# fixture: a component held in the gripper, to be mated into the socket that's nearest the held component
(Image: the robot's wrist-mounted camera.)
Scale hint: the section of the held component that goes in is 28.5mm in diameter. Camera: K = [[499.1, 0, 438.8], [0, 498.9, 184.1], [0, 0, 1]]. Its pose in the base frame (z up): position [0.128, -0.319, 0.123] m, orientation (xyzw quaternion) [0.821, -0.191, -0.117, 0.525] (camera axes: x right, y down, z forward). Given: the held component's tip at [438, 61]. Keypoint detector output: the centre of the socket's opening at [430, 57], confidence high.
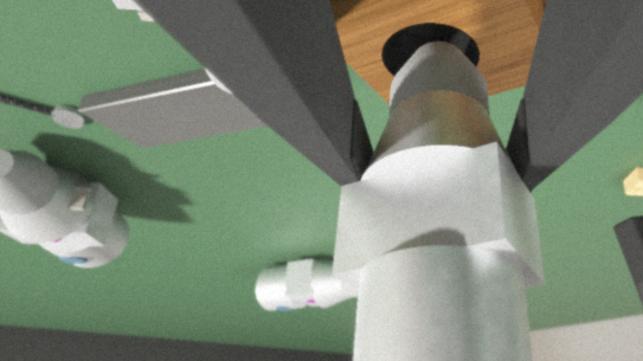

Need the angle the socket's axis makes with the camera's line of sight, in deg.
50.8°
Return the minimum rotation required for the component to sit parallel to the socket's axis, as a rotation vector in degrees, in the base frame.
[6, -3, 0]
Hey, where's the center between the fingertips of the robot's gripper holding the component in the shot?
[439, 173]
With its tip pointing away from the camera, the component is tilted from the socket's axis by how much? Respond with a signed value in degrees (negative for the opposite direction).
6.6
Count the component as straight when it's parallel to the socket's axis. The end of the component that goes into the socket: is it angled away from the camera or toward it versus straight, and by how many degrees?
Away from the camera, 6.6°
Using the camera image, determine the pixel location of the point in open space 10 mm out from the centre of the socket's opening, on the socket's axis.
[430, 84]
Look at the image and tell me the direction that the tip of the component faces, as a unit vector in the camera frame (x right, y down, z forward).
[-0.01, -0.85, 0.52]
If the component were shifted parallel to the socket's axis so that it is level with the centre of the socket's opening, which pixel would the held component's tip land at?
[438, 57]
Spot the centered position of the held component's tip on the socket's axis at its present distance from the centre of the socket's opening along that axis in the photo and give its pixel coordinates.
[430, 60]
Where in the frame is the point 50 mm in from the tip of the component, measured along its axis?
[440, 202]
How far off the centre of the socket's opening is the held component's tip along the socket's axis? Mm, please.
1.2 mm
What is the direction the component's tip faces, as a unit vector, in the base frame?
[-0.05, -0.10, -0.99]
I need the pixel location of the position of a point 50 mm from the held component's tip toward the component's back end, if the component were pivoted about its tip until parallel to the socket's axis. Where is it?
[440, 212]
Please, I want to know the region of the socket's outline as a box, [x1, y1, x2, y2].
[381, 22, 479, 86]
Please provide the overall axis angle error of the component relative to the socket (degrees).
6.6°
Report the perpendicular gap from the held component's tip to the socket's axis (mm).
2.4 mm
